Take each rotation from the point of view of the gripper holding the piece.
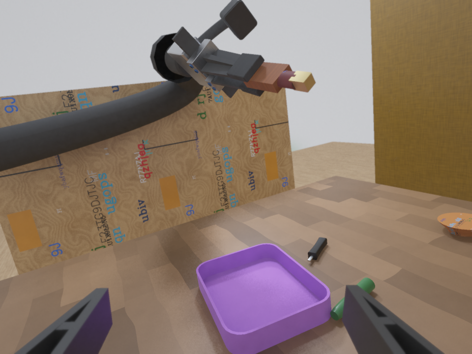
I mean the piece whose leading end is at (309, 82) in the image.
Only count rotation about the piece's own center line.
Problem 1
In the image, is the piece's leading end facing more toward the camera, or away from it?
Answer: toward
